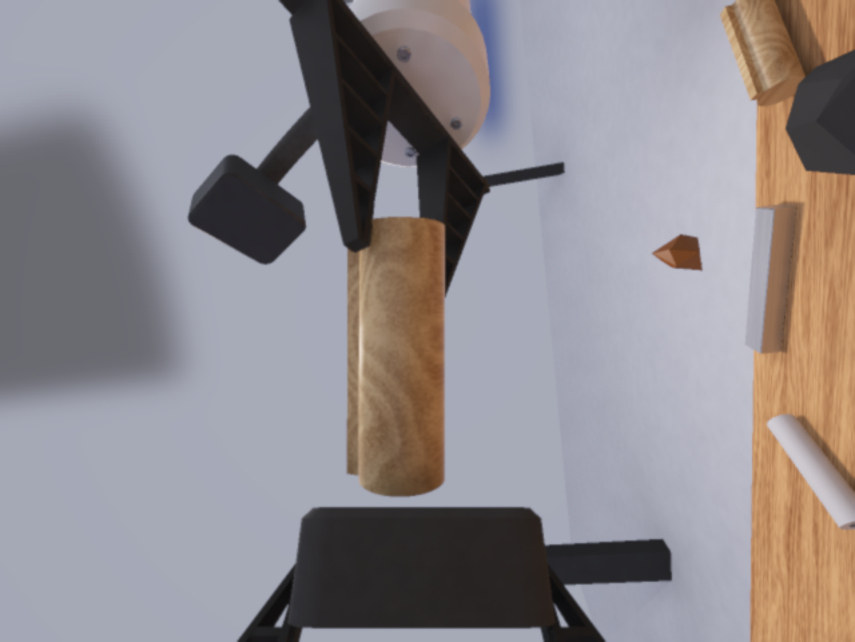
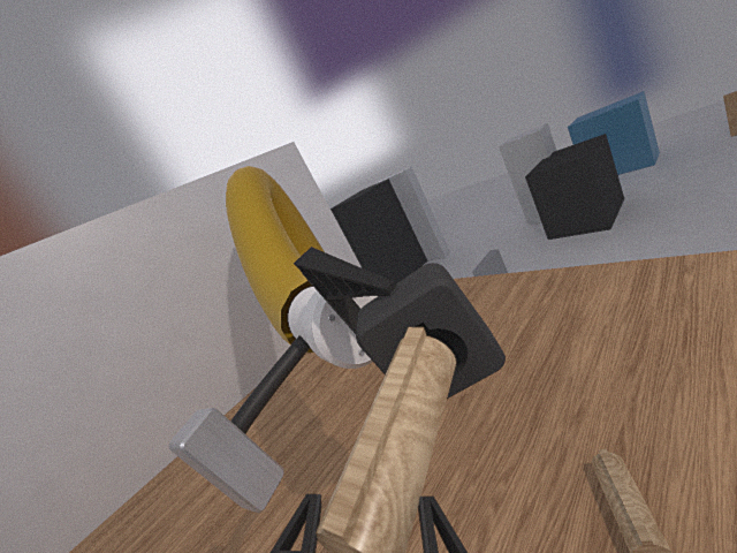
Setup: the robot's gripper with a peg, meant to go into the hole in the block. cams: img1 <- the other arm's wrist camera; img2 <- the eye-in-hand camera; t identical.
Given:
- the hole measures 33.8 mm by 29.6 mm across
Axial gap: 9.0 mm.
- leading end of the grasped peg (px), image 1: [402, 477]
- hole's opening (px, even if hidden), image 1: [431, 511]
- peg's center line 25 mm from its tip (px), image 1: [402, 394]
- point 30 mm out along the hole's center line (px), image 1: [430, 409]
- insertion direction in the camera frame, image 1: [0.00, 0.88, -0.48]
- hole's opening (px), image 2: [436, 355]
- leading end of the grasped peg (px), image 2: [426, 355]
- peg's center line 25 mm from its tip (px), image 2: [409, 404]
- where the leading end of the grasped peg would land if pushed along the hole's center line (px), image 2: [423, 344]
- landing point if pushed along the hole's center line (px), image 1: [401, 510]
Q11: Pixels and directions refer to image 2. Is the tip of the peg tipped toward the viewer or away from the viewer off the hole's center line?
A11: toward
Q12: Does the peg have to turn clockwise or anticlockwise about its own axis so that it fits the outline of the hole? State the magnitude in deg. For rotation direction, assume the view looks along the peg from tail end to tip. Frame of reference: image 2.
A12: 20 degrees anticlockwise
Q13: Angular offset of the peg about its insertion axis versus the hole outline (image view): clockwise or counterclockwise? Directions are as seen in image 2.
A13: clockwise
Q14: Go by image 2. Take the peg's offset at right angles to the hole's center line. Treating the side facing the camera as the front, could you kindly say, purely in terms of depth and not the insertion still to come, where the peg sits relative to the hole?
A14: In front of it
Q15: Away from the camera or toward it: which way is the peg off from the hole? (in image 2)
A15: toward
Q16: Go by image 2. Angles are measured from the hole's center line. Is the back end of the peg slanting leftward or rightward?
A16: It slants leftward.
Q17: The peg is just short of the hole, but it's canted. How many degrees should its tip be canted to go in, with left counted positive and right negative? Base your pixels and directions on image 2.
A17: +26°
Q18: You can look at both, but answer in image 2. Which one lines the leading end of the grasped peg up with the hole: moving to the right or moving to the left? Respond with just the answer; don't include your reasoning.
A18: right
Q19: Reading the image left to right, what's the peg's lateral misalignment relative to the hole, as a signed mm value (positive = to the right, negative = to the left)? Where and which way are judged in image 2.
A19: -4.5 mm
